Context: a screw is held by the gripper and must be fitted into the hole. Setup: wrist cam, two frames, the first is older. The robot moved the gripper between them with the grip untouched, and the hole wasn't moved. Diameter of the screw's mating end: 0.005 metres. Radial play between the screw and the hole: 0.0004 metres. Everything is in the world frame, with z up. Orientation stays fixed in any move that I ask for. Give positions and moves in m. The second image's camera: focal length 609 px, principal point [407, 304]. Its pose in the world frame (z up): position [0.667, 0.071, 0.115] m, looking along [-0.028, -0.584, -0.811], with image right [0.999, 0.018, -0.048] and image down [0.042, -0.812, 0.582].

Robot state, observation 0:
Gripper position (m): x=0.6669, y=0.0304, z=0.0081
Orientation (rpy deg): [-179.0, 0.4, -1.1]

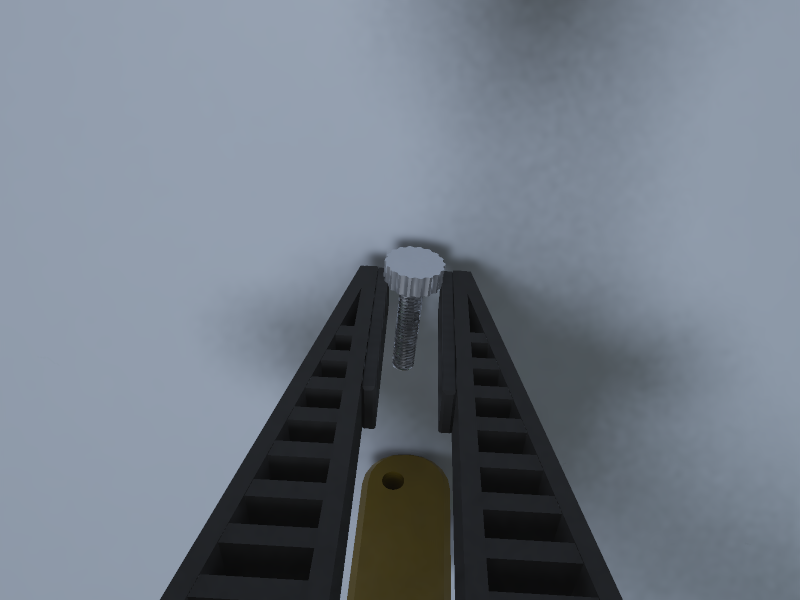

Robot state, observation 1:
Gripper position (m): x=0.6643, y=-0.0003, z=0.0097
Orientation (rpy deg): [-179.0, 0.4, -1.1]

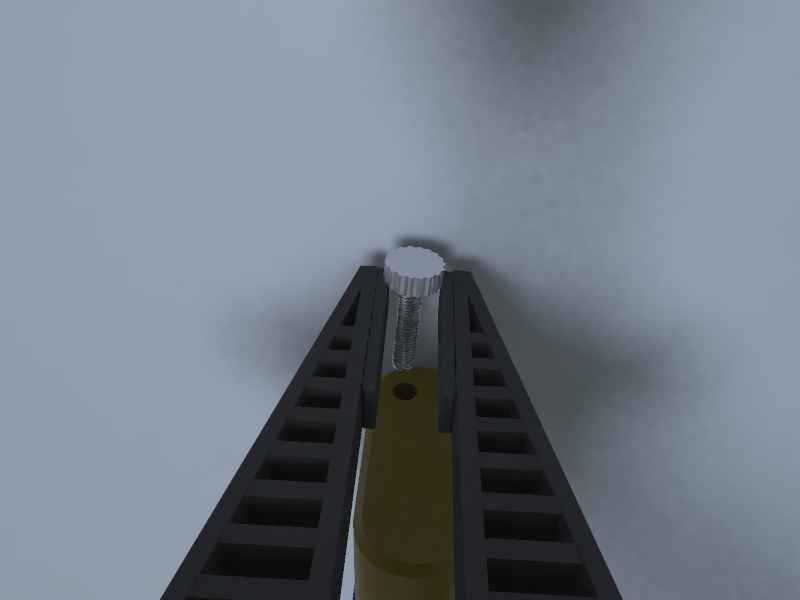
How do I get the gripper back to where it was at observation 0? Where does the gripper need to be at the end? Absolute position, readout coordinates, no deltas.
x=0.6669, y=0.0304, z=0.0081
